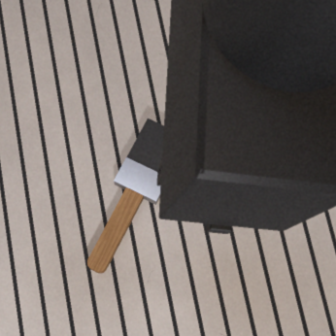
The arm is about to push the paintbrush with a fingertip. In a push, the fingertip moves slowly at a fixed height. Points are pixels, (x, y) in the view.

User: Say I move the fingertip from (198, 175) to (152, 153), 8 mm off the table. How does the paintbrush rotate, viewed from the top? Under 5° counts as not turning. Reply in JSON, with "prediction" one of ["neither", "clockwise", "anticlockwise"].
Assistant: {"prediction": "anticlockwise"}

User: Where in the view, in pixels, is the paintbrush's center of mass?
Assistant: (138, 186)

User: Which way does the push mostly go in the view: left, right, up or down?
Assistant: left
